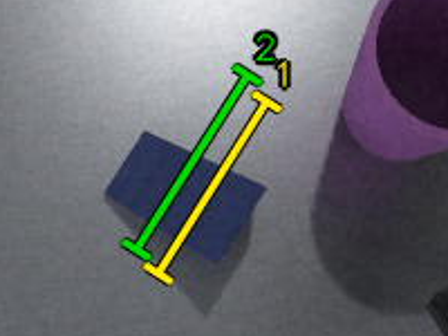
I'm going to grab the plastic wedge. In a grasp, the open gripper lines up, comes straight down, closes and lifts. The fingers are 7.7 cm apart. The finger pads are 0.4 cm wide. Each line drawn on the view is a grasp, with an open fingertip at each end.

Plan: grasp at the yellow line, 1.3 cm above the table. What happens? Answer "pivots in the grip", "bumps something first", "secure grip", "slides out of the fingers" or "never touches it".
secure grip
